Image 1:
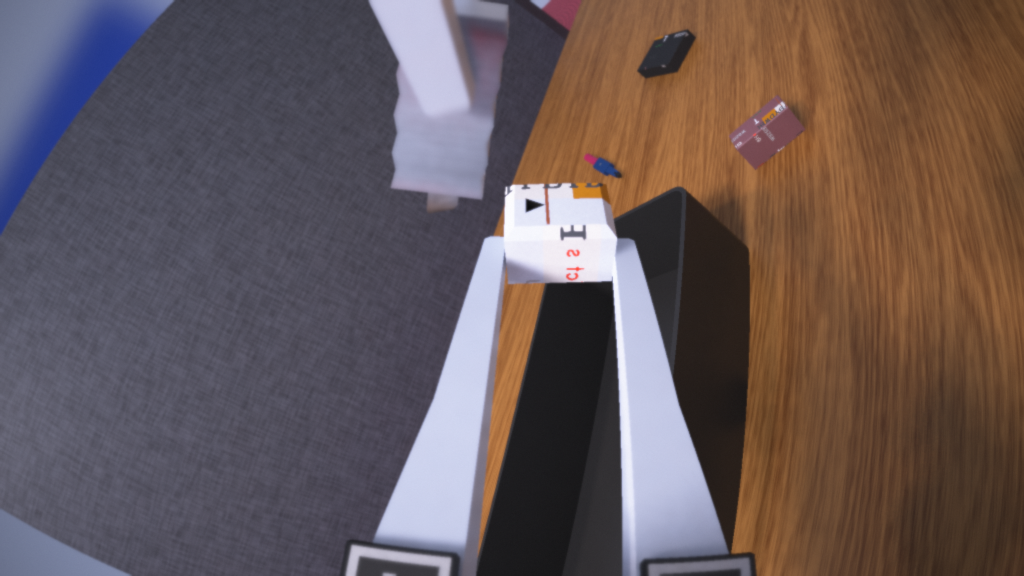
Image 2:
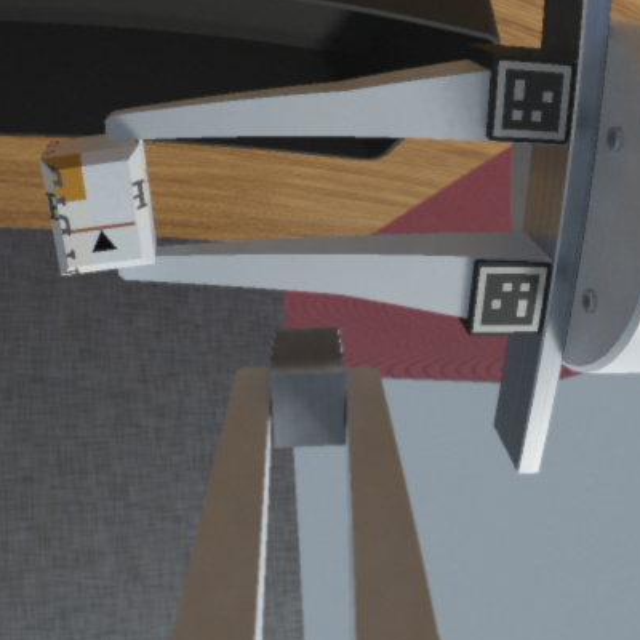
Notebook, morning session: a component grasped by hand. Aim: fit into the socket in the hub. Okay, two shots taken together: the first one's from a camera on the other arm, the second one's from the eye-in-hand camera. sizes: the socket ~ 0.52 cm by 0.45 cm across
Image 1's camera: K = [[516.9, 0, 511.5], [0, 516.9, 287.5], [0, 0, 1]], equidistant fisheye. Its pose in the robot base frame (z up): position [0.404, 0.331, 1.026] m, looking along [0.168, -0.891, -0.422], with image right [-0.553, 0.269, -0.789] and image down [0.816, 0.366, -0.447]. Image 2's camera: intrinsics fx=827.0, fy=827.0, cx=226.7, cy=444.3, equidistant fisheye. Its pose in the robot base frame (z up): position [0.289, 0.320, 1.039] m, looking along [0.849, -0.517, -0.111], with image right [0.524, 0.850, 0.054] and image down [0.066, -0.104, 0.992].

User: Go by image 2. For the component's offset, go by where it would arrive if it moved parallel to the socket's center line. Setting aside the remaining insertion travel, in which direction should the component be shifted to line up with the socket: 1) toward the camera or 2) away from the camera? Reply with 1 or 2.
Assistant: 1

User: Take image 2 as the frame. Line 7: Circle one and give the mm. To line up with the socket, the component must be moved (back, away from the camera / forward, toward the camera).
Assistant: Forward, toward the camera, 12 mm

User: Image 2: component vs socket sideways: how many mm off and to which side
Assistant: 35 mm, right

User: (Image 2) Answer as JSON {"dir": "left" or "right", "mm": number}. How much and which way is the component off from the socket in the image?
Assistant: {"dir": "right", "mm": 35}

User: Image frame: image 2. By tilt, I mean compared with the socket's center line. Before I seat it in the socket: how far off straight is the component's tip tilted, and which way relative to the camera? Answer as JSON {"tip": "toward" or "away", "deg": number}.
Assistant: {"tip": "away", "deg": 12}

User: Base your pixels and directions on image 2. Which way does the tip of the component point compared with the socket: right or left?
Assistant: Right

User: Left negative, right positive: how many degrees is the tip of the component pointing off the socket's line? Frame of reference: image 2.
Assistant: 8°

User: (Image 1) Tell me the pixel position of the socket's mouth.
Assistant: (532, 205)

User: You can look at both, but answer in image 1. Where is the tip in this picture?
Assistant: (438, 207)

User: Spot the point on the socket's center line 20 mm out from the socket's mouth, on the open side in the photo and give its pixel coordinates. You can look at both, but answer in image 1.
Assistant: (529, 128)

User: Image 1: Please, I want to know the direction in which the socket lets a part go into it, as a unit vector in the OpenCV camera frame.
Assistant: [0.06, 0.65, 0.76]

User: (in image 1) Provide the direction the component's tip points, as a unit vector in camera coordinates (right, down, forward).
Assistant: [-0.16, 0.74, 0.65]

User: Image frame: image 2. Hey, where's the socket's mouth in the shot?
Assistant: (103, 243)

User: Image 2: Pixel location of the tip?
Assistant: (308, 353)

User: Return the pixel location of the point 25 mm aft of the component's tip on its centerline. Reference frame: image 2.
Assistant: (308, 403)

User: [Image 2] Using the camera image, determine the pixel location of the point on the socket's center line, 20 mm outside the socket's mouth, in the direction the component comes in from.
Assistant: (95, 284)

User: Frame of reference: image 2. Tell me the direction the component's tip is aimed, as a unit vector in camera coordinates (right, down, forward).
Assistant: [0.09, -0.39, 0.92]

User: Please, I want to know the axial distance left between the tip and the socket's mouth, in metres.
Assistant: 0.029 m

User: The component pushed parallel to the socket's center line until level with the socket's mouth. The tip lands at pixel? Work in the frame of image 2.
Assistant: (285, 283)

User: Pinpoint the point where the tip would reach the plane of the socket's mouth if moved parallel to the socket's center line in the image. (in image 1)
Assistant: (464, 332)

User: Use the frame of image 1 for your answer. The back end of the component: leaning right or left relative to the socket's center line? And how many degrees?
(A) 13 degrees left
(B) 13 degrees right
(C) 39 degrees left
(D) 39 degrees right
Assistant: B

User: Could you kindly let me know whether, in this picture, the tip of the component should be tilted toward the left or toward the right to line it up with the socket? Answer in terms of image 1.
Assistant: The tip should be tilted toward the right.
